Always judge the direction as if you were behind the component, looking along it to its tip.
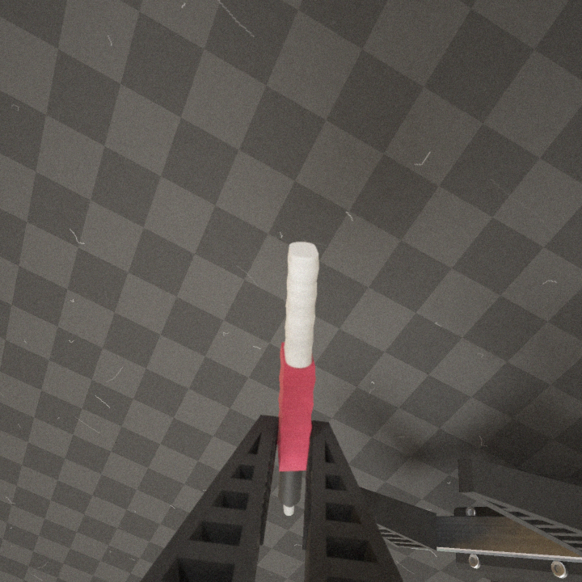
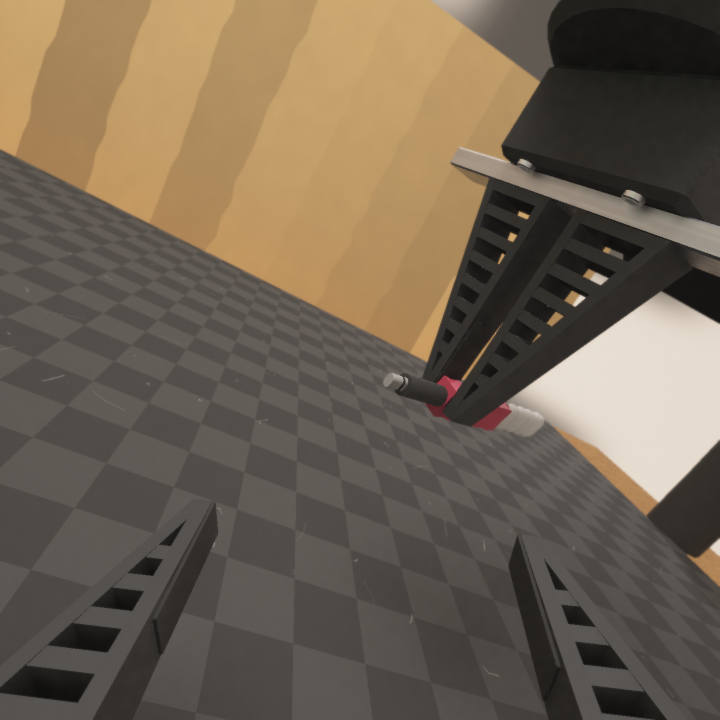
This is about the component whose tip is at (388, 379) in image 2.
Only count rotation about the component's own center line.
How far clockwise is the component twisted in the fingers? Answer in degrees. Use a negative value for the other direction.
-9

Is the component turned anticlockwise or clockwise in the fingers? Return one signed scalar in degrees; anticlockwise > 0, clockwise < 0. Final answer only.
9
